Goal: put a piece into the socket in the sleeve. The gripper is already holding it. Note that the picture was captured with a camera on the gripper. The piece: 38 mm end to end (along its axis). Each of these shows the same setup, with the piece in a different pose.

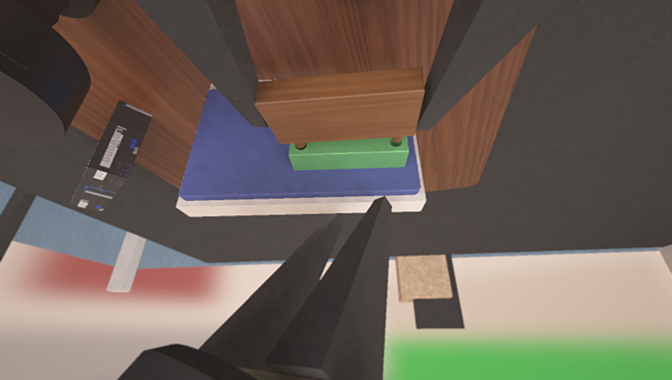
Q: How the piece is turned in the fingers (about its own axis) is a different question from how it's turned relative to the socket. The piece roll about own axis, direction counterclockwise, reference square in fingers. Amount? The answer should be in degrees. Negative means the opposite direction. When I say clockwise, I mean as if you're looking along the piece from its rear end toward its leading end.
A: 1
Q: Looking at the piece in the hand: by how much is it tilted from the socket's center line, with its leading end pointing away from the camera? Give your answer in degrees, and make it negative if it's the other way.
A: 6
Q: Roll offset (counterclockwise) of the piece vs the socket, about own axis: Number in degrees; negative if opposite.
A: -1
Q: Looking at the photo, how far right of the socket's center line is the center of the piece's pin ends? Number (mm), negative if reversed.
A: -0.1
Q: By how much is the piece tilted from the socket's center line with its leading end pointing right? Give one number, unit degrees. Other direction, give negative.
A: 4
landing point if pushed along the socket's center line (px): [347, 143]
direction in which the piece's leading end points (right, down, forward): [0.13, 0.35, 0.93]
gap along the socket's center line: 2.1 mm

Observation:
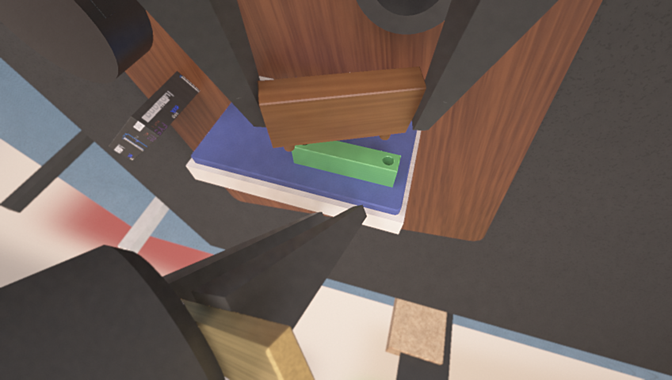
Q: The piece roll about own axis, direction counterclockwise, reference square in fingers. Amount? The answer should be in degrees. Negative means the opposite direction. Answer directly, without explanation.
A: 11
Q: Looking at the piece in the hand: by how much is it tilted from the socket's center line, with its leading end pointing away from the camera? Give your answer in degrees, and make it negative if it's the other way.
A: 11
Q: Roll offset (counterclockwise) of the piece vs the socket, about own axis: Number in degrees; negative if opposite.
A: 27
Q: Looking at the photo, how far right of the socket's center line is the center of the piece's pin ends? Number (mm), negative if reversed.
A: -3.9
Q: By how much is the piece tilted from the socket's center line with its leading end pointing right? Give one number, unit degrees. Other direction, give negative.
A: -3
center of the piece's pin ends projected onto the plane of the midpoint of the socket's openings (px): [337, 159]
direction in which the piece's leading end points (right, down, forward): [-0.06, 0.36, 0.93]
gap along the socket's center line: 12.8 mm

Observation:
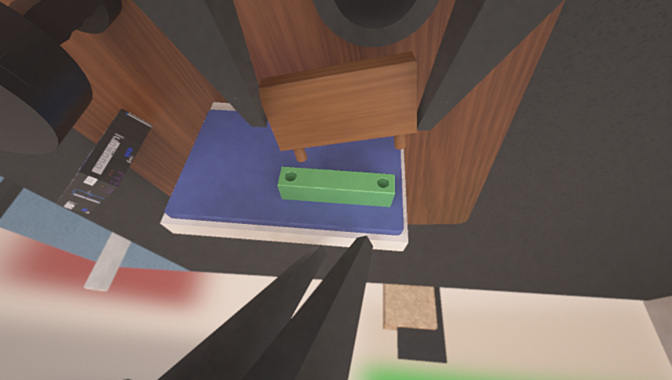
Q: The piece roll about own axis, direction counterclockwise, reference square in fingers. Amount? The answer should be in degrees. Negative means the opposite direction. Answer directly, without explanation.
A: -2
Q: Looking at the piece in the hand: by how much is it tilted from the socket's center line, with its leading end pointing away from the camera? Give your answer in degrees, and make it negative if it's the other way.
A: -16
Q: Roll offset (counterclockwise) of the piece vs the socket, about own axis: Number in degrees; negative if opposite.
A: 3
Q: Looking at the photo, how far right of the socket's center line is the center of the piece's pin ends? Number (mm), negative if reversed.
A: 5.9
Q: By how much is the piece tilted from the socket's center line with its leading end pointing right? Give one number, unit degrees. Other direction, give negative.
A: 12
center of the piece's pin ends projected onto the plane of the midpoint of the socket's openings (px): [348, 170]
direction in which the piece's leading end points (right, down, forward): [0.19, 0.71, 0.68]
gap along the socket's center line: 13.5 mm

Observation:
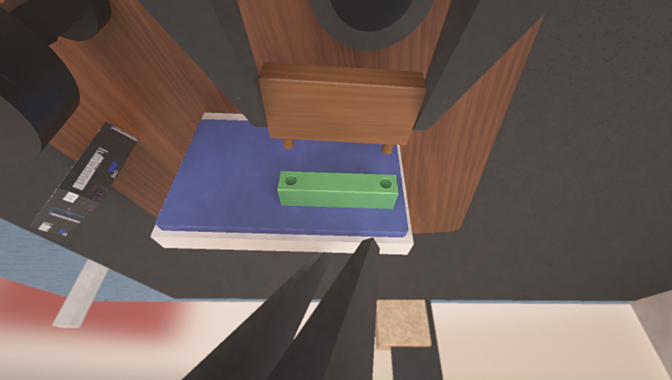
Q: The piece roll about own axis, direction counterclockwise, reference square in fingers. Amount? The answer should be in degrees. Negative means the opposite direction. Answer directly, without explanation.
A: 0
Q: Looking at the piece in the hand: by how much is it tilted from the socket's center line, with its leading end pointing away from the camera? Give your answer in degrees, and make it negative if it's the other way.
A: 0
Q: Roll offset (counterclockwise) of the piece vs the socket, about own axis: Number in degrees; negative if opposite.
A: 0
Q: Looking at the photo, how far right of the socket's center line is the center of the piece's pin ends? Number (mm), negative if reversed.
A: -0.9
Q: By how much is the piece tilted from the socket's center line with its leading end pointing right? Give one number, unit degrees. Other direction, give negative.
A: -2
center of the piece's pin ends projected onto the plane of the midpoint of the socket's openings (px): [337, 164]
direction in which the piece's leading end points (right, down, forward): [-0.06, 0.56, 0.82]
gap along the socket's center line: 11.5 mm

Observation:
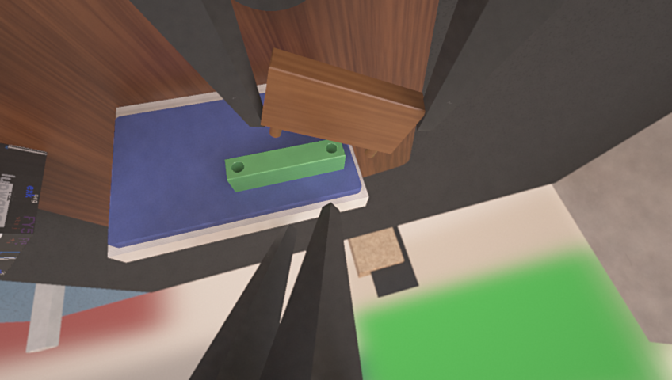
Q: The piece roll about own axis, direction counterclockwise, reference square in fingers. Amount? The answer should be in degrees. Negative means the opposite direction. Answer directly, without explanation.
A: 1
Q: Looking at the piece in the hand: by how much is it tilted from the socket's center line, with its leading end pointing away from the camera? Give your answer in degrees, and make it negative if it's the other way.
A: -2
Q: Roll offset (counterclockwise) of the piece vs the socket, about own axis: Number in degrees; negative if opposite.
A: -16
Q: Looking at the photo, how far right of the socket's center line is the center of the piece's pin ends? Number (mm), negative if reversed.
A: 18.5
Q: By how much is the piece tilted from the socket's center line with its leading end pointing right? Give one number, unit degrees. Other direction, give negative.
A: -17
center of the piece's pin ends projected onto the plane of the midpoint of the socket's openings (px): [324, 152]
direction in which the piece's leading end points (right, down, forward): [-0.33, 0.45, 0.83]
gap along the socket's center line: 7.0 mm

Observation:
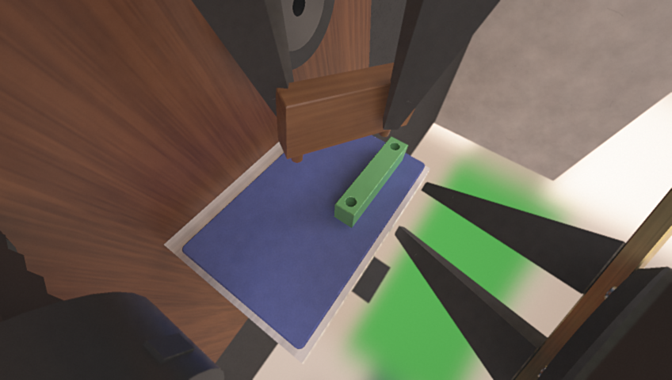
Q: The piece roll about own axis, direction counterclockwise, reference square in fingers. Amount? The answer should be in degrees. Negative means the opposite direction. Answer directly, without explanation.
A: 26
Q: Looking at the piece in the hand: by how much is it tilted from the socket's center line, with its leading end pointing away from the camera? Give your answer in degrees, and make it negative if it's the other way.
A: 2
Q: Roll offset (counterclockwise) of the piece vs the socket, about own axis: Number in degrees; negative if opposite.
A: -29
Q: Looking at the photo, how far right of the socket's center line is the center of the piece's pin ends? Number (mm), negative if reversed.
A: -17.9
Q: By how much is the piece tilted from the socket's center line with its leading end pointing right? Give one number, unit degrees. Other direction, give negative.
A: -7
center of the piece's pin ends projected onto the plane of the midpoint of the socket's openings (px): [340, 171]
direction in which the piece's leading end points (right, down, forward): [-0.15, 0.47, 0.87]
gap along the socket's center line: 20.7 mm

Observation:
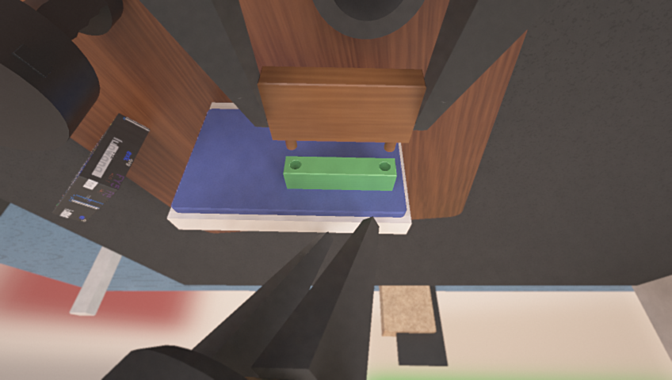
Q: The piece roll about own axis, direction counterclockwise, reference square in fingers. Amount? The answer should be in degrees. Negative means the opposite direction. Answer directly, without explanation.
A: 0
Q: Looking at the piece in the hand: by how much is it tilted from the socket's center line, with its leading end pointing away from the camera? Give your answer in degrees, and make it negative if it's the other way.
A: 0
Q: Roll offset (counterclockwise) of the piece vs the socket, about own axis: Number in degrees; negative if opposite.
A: 0
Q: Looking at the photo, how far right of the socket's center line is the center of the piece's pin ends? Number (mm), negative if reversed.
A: 0.0
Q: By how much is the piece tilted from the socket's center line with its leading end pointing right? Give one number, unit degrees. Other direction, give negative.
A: 0
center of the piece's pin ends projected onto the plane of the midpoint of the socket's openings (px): [340, 165]
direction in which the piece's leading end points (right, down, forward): [-0.01, 0.54, 0.84]
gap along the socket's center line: 13.6 mm

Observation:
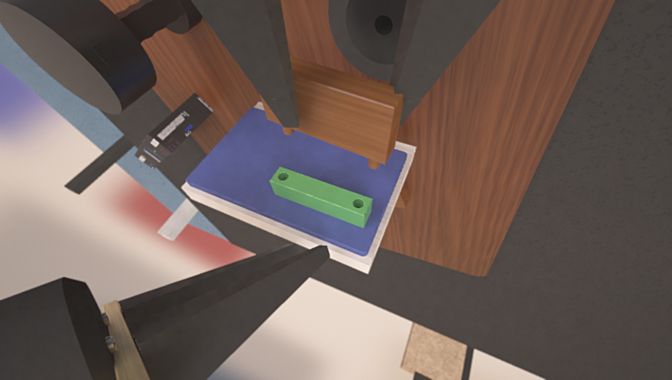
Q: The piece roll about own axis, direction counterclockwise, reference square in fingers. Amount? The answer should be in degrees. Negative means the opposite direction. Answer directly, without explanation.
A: -27
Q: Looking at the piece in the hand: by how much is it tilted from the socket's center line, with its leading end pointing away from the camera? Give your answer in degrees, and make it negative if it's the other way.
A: 0
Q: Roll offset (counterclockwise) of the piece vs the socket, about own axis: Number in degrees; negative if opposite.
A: -4
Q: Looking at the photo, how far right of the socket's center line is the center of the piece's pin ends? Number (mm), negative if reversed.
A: 7.7
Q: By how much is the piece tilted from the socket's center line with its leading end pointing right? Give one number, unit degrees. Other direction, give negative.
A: 0
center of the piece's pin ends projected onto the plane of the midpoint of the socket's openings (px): [332, 181]
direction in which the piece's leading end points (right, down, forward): [0.03, 0.55, 0.83]
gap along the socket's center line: 27.4 mm
